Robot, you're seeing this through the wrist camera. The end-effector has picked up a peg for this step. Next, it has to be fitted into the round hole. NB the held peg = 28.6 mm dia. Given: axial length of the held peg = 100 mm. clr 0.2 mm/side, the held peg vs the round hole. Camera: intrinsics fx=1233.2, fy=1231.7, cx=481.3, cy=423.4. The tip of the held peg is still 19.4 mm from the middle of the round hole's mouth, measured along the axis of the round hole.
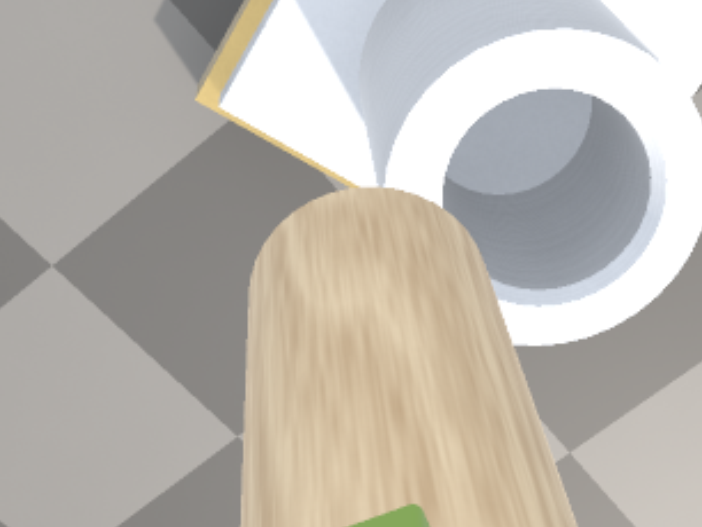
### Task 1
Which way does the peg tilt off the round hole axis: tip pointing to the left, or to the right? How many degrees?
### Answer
0 deg
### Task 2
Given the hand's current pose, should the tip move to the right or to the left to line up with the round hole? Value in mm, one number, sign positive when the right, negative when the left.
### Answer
25.6
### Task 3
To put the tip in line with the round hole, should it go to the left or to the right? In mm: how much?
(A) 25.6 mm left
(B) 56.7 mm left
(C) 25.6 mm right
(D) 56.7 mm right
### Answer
C
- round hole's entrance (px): [550, 198]
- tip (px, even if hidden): [369, 293]
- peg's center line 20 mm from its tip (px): [381, 373]
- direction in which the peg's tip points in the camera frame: [-0.14, -0.52, 0.84]
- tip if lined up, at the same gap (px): [580, 256]
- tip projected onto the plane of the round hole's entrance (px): [359, 230]
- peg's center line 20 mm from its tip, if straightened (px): [381, 373]
